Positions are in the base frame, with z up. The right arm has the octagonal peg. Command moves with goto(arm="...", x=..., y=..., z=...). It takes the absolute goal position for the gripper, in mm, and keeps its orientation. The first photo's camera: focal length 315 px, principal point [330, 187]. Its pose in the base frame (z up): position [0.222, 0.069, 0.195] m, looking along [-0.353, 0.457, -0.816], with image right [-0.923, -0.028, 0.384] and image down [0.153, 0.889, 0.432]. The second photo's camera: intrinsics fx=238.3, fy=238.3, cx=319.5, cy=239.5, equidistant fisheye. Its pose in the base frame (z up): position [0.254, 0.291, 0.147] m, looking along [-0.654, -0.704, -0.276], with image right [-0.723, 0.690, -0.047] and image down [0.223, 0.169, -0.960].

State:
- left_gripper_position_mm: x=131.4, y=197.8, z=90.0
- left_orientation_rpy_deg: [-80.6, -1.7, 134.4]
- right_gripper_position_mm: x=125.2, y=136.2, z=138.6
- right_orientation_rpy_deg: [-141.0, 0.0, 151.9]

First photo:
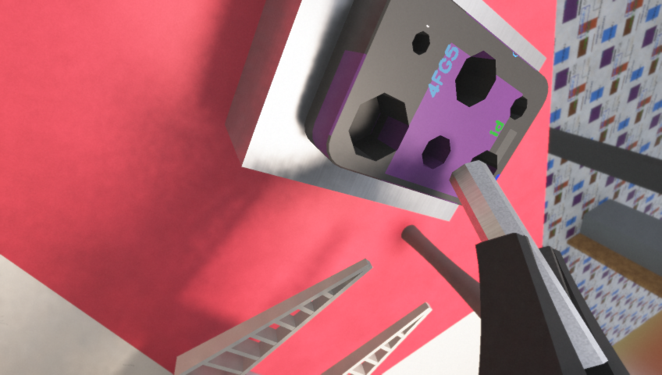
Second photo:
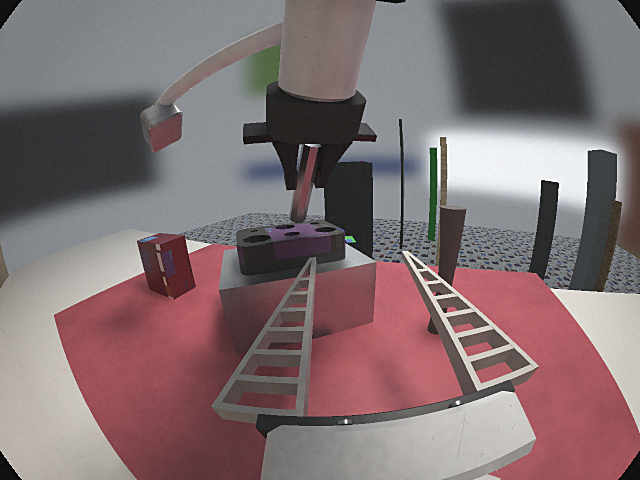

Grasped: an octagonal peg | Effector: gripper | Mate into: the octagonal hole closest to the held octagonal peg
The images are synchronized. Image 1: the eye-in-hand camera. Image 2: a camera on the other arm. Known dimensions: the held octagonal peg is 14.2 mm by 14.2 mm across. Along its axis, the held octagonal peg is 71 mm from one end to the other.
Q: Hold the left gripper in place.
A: goto(arm="left", x=131.4, y=197.8, z=90.0)
